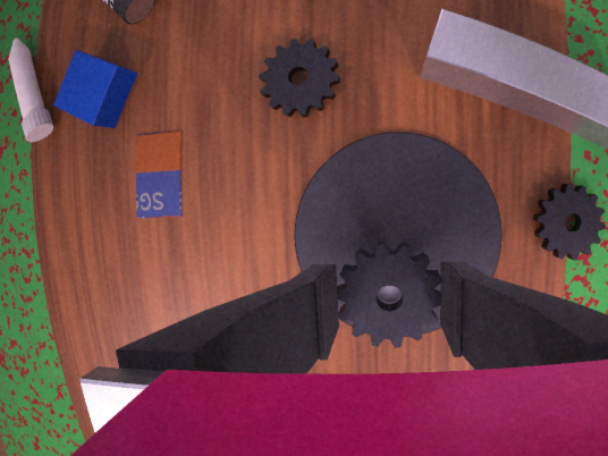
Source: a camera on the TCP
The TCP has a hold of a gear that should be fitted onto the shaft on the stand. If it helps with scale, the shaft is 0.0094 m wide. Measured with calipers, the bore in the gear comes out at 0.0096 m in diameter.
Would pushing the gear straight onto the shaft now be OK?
No. Tilt the gear's tail end 3 deg closer to the camera, pivoting on its leading end. Then guide it straight on.
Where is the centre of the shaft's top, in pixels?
(389,290)
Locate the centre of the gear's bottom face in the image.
(389,291)
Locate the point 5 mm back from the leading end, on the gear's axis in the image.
(389,296)
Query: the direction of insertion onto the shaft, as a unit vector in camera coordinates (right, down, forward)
[-0.03, -0.23, 0.97]
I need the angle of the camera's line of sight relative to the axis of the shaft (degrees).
15 deg
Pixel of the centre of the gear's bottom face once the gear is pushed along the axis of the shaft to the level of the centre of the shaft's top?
(389,290)
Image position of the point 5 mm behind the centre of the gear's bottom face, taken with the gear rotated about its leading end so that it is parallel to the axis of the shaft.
(389,295)
